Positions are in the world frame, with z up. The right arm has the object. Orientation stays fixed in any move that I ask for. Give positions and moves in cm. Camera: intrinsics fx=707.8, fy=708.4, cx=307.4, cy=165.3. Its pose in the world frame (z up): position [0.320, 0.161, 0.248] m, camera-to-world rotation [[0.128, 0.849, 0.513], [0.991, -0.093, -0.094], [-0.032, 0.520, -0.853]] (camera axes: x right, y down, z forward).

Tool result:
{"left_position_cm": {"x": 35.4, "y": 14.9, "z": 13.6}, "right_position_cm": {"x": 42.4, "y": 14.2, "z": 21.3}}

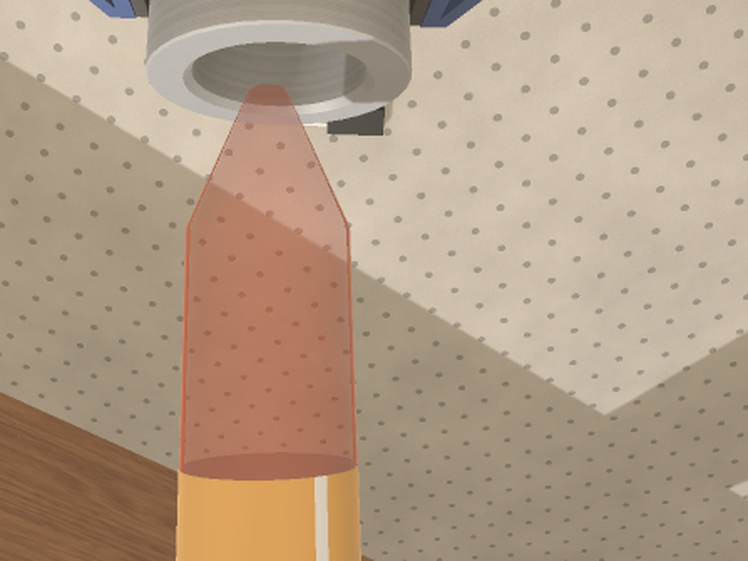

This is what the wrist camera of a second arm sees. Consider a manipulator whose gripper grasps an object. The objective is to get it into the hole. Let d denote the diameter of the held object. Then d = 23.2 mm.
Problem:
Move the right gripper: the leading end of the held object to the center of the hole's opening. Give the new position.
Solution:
{"x": 42.4, "y": 14.3, "z": 21.0}

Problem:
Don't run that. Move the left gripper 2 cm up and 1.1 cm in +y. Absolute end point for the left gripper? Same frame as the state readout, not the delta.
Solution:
{"x": 35.4, "y": 16.0, "z": 15.6}
